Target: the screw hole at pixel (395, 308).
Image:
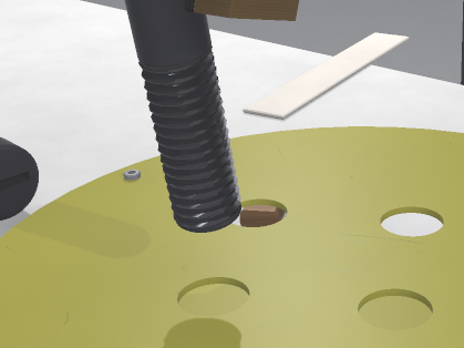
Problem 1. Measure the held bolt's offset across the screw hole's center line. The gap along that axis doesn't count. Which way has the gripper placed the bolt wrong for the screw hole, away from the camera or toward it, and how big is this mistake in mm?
Away from the camera, 18.0 mm.
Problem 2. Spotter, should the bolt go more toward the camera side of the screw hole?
Yes
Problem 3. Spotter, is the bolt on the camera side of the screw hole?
No
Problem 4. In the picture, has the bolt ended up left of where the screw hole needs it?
Yes
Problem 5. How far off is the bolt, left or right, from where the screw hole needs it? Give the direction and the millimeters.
40.7 mm left
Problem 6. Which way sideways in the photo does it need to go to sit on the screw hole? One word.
right
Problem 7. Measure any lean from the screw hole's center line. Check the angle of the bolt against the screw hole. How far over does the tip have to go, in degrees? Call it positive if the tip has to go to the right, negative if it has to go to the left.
-5°
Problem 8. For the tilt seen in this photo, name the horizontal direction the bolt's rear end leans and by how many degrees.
Left, 5°
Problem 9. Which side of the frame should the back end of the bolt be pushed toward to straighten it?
Right
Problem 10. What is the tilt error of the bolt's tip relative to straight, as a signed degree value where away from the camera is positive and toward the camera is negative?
+7°
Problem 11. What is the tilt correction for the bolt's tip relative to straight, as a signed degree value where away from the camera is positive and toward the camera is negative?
-7°
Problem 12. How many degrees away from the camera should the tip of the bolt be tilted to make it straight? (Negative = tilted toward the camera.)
-7°
